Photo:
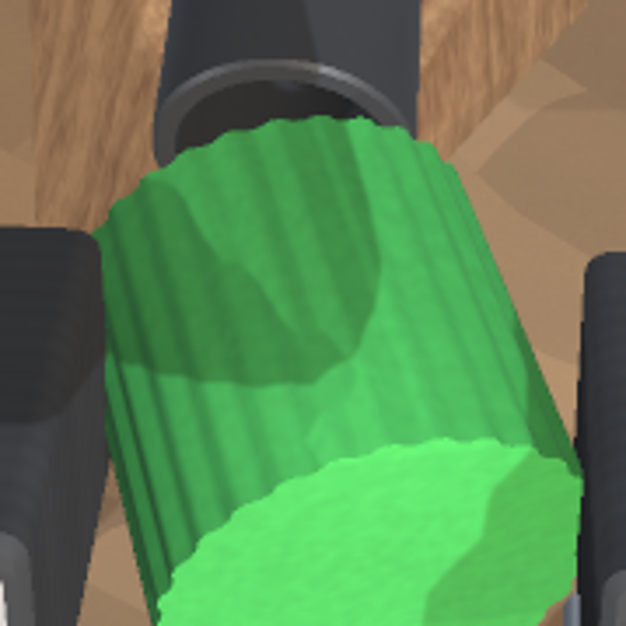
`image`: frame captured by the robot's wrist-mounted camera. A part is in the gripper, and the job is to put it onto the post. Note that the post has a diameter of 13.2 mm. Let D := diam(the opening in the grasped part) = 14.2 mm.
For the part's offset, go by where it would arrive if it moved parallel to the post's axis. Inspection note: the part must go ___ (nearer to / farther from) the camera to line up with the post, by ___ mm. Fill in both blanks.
Nearer to, 1 mm

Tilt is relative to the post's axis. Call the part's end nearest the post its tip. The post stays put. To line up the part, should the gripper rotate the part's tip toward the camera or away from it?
Rotate the tip 2° toward the camera.

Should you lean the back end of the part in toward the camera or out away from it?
away

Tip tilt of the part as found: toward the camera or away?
As found, the tip is tilted 2° away from the camera.

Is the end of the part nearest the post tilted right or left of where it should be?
left
